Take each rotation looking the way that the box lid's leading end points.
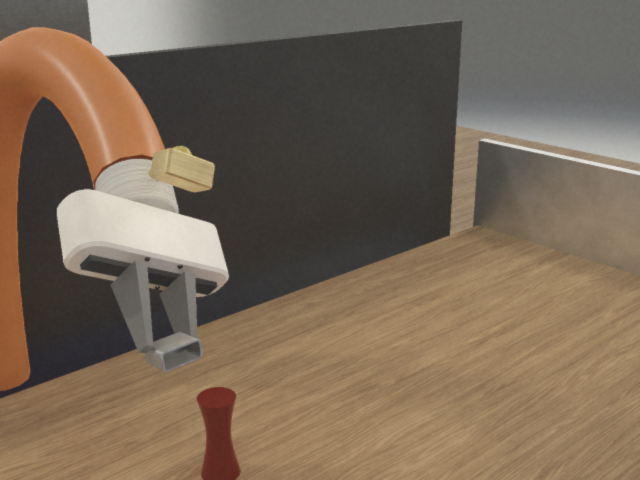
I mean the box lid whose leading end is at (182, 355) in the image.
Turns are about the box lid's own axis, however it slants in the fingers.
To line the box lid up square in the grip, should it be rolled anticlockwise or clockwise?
Anticlockwise

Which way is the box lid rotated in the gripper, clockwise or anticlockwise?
Clockwise
